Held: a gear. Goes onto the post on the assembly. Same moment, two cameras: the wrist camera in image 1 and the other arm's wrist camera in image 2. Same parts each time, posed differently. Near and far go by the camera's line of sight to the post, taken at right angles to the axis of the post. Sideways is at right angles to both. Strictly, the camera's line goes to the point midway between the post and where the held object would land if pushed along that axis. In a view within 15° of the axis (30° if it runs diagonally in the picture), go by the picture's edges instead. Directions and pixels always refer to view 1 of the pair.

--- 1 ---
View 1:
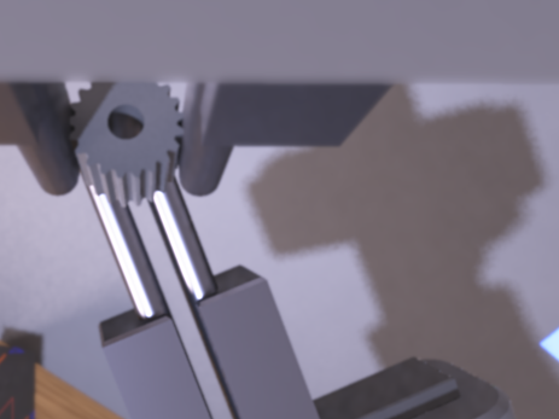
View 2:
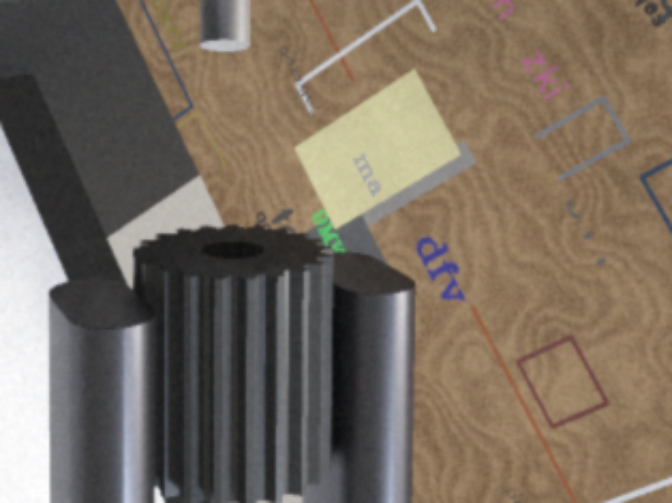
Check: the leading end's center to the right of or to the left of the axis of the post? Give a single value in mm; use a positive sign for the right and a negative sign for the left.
-0.2
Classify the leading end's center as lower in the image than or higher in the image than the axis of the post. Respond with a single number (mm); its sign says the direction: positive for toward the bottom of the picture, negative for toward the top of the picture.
2.4
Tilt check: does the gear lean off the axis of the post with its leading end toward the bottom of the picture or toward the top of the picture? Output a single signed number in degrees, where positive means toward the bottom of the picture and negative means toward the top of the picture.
18
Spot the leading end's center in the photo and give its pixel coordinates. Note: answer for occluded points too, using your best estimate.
(129, 158)
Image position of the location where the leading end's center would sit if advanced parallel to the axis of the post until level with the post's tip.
(120, 155)

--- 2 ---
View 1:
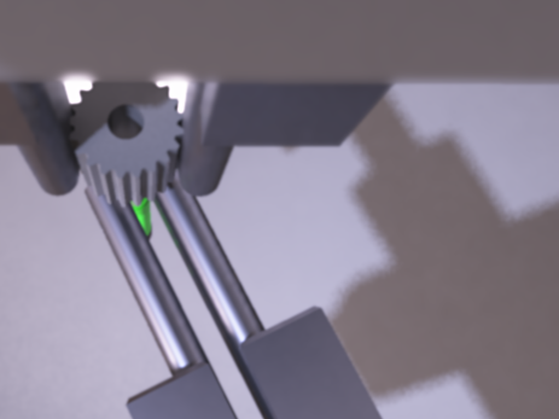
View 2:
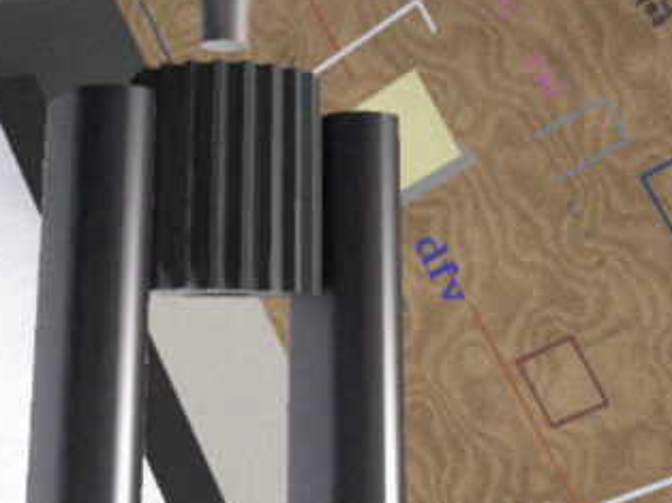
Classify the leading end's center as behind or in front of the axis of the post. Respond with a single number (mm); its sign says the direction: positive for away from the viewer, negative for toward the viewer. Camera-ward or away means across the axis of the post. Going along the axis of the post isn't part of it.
-0.3
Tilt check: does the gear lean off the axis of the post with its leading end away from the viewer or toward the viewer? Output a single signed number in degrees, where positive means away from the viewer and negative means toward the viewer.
0
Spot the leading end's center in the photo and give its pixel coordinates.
(129, 158)
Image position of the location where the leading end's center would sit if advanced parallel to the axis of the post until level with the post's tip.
(129, 163)

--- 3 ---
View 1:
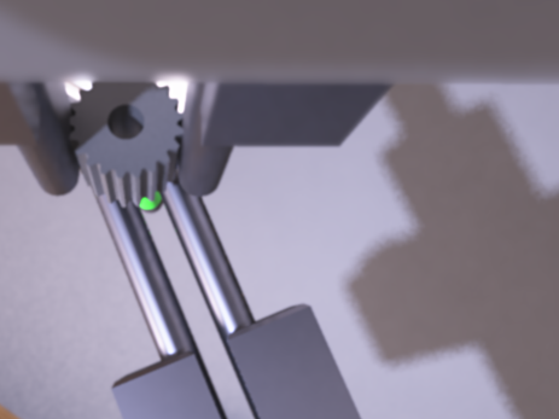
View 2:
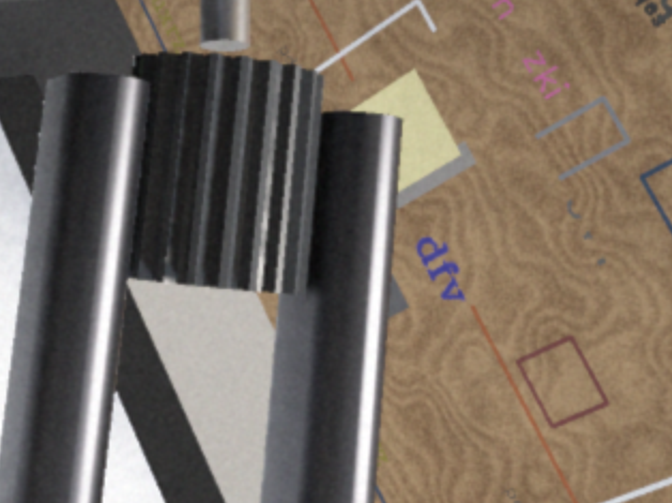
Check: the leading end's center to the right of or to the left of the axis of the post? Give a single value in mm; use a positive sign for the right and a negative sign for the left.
0.5
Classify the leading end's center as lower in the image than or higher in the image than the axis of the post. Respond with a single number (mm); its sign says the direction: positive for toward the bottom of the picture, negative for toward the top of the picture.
2.5
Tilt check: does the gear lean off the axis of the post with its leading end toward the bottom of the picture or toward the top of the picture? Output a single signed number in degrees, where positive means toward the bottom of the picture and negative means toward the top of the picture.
5
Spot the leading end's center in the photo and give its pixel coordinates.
(129, 158)
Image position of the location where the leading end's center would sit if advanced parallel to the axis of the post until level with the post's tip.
(130, 161)

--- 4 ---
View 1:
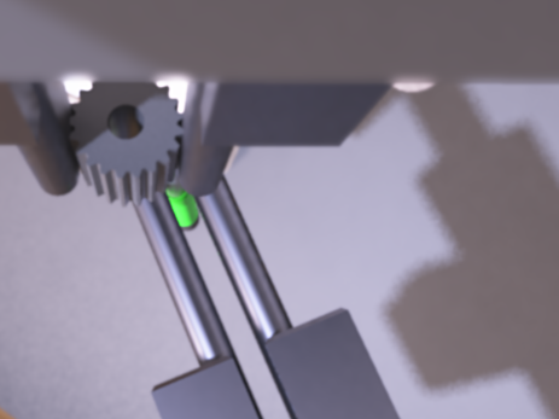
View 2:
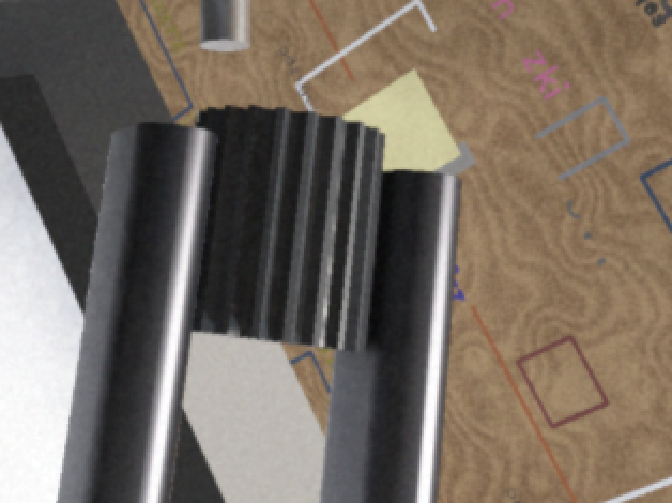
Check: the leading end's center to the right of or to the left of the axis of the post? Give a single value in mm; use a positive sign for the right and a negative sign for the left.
-7.1
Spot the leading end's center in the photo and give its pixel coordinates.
(129, 158)
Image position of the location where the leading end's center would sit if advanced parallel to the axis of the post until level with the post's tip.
(134, 168)

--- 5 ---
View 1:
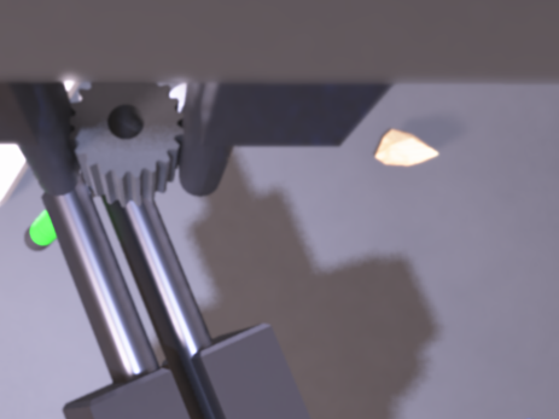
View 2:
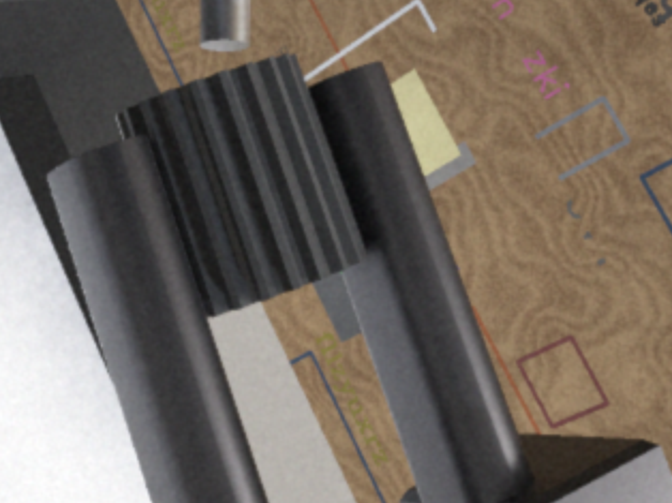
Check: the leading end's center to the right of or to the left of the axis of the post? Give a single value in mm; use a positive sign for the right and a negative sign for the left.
2.2
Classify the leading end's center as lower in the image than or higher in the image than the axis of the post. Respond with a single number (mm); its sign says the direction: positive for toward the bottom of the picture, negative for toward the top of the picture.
0.1
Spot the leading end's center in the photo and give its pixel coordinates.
(129, 158)
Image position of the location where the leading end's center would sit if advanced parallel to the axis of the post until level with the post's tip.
(121, 165)
